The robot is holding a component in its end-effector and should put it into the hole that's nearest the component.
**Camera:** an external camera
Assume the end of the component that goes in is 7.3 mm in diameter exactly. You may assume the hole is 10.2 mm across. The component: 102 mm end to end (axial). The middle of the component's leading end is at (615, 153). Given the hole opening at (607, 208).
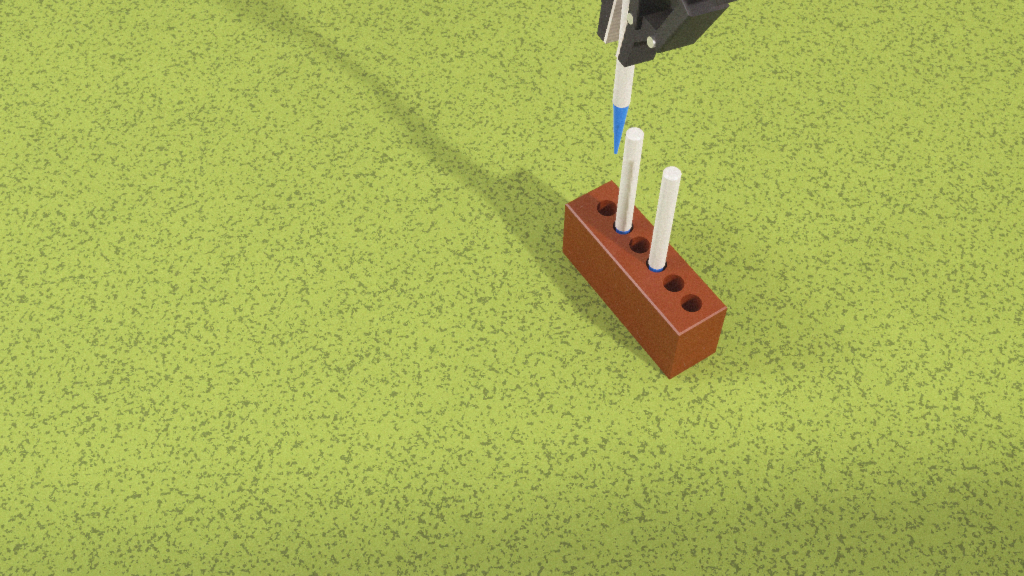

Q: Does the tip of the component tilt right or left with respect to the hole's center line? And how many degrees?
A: 0 degrees
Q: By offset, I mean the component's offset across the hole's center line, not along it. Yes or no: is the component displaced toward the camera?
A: No
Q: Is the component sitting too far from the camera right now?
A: Yes
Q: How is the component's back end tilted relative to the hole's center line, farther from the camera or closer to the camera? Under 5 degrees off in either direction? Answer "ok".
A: ok
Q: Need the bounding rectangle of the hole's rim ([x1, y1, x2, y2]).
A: [596, 200, 617, 216]
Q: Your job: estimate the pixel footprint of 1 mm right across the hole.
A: 2.0
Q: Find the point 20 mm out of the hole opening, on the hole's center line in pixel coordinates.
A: (609, 182)
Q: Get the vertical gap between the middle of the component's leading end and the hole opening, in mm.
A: 38.7
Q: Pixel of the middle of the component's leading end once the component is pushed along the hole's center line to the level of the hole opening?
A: (610, 204)
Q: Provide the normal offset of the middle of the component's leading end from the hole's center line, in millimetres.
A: 2.9
